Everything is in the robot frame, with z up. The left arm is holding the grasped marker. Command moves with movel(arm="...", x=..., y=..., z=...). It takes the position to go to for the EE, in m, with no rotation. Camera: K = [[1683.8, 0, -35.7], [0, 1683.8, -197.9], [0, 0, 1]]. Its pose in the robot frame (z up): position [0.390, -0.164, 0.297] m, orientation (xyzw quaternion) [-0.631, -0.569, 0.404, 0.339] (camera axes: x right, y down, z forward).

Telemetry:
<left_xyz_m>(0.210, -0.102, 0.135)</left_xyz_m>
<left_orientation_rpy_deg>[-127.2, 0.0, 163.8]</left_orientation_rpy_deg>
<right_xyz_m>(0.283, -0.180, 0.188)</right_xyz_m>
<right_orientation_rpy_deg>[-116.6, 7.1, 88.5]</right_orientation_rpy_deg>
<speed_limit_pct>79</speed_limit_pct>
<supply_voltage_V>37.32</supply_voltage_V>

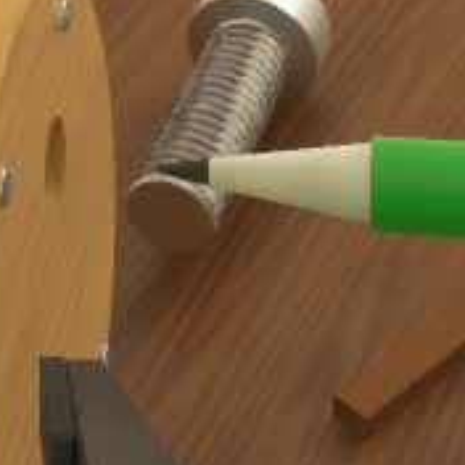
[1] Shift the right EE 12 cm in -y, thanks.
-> movel(arm="right", x=0.283, y=-0.300, z=0.188)
